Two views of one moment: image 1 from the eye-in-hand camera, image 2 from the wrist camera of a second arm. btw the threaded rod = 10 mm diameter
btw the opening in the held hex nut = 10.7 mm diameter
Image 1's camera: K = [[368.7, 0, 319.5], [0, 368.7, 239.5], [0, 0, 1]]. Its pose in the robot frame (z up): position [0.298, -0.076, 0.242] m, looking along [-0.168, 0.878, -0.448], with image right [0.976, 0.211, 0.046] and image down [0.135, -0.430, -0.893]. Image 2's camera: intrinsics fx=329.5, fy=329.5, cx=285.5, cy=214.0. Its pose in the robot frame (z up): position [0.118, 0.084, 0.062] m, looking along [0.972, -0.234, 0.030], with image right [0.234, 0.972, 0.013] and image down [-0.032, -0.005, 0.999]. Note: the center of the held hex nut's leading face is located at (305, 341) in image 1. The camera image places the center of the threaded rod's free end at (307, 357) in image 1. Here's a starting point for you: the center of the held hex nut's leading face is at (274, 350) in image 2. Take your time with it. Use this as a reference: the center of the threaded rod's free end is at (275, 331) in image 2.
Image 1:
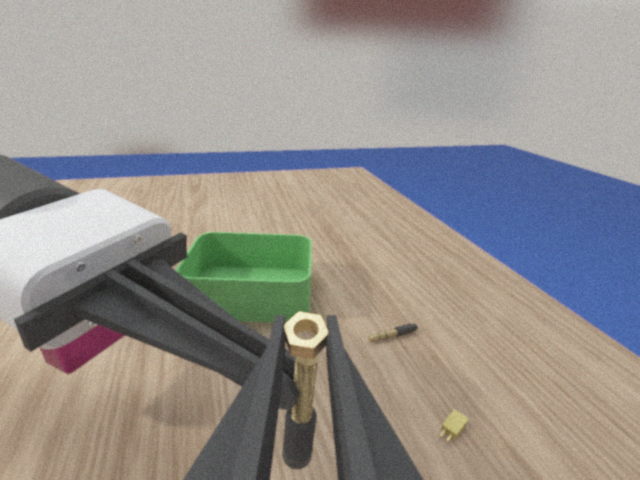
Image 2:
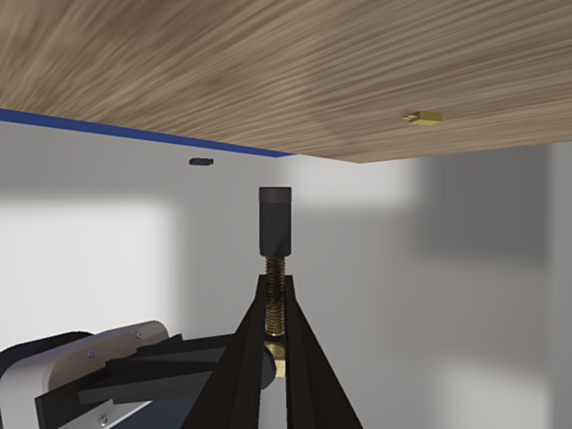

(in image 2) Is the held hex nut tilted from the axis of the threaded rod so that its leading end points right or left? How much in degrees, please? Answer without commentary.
Right, 11.2°
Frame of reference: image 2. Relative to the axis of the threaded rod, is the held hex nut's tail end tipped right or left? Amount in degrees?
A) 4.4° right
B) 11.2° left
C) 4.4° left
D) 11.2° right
B
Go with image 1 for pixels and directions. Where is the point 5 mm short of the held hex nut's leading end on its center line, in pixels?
(305, 334)
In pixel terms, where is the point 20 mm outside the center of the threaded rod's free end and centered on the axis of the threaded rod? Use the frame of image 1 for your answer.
(311, 322)
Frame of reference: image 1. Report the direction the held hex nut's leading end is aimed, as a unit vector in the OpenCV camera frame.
[-0.03, 0.77, 0.64]
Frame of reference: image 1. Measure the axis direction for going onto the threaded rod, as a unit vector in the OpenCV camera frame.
[-0.09, 0.87, 0.48]
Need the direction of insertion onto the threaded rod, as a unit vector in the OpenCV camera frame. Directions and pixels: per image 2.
[0.00, -1.00, -0.09]
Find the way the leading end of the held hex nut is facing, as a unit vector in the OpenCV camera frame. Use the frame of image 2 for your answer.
[0.20, -0.97, -0.12]
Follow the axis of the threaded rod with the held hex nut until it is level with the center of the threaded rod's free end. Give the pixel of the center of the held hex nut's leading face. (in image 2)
(274, 332)
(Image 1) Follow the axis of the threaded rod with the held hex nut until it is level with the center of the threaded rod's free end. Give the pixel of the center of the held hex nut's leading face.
(304, 357)
